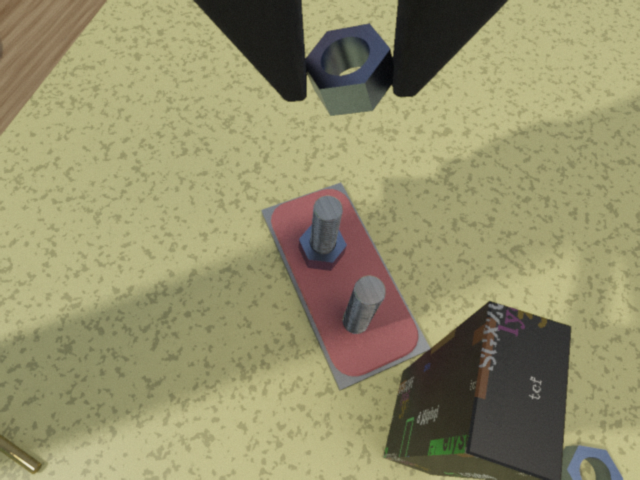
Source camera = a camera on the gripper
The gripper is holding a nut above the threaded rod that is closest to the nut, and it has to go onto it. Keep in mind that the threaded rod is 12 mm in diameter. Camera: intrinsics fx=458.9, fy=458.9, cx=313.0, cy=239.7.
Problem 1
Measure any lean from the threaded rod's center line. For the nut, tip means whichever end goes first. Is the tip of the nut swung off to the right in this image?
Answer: Yes.
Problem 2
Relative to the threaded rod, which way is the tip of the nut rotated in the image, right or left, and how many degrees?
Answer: Right, 20 degrees
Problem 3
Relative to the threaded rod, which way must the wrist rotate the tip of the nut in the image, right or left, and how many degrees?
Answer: Left, 20 degrees
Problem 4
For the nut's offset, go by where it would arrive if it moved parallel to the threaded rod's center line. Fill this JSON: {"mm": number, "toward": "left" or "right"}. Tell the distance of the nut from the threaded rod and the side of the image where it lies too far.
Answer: {"mm": 1.9, "toward": "right"}
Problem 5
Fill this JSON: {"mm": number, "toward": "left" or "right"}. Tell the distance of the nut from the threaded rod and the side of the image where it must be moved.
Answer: {"mm": 1.9, "toward": "left"}
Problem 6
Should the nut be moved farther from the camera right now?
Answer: Yes
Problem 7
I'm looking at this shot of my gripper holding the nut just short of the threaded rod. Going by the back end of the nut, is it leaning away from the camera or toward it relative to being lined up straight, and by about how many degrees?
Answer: Toward the camera, 4°
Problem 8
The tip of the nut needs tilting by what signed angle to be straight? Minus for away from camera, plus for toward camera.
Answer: +4°
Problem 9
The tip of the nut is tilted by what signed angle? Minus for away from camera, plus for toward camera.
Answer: -4°
